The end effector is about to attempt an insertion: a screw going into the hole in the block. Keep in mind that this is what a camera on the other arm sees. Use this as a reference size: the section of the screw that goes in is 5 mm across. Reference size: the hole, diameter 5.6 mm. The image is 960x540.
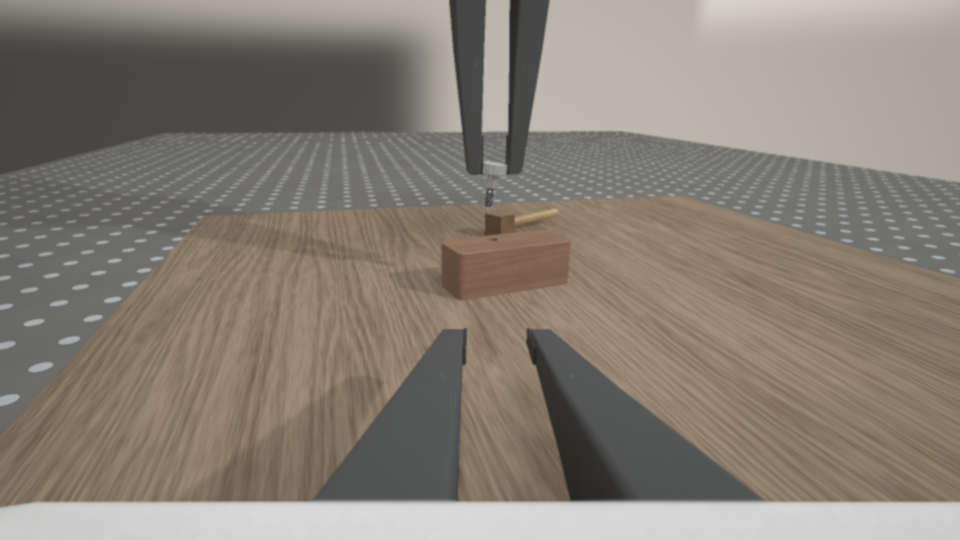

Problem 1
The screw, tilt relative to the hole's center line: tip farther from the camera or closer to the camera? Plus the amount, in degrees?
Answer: Closer, 0.8 degrees
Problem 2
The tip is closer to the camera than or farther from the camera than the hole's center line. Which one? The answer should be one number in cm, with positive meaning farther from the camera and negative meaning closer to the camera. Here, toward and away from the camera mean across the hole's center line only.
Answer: -0.20
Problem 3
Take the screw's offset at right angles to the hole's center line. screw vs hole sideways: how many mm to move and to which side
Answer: 2.5 mm, right
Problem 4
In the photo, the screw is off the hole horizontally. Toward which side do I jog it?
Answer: The right side
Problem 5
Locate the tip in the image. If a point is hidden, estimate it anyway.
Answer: (488, 207)
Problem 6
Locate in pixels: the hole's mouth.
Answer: (492, 239)
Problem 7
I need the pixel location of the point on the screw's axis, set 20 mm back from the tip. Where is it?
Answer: (494, 166)
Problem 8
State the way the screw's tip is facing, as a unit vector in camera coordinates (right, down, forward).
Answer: [-0.14, 0.94, 0.31]
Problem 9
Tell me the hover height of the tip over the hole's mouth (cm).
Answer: 1.68 cm
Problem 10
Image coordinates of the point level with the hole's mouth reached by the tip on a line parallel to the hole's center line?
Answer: (487, 240)
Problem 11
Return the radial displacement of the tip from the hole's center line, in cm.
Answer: 0.32 cm
